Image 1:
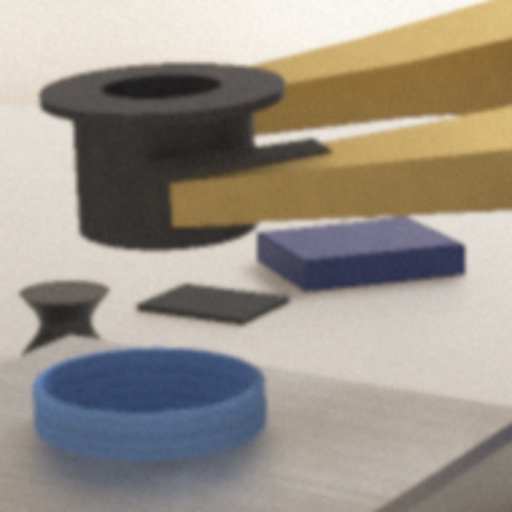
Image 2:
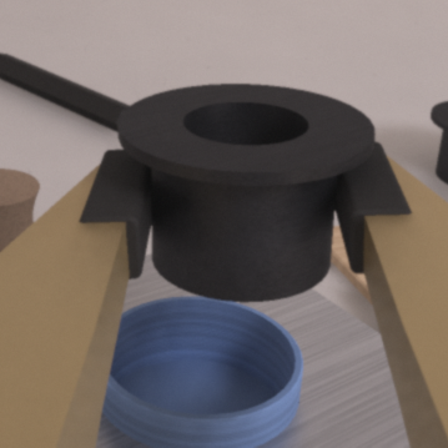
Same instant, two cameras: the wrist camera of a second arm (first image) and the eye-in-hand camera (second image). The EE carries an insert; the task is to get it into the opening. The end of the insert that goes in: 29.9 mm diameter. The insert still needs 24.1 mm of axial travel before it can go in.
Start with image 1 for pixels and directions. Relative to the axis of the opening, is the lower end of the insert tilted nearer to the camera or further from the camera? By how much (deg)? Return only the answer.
further, 2.8°
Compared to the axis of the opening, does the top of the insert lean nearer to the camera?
yes
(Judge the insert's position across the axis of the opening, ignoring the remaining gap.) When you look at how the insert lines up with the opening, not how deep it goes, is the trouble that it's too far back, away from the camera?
Yes
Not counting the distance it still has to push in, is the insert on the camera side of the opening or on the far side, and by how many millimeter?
On the far side, 7 mm.
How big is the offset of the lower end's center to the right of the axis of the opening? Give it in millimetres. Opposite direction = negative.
4
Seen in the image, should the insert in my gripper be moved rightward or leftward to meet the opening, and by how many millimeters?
Leftward, 4 mm
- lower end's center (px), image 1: (167, 226)
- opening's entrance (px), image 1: (148, 378)
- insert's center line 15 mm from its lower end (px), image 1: (163, 138)
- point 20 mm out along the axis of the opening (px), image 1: (143, 261)
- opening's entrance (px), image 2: (199, 351)
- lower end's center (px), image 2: (240, 255)
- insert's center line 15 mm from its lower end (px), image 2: (243, 173)
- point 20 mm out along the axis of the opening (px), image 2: (206, 256)
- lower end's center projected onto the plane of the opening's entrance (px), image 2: (230, 374)
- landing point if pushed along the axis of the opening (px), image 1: (173, 365)
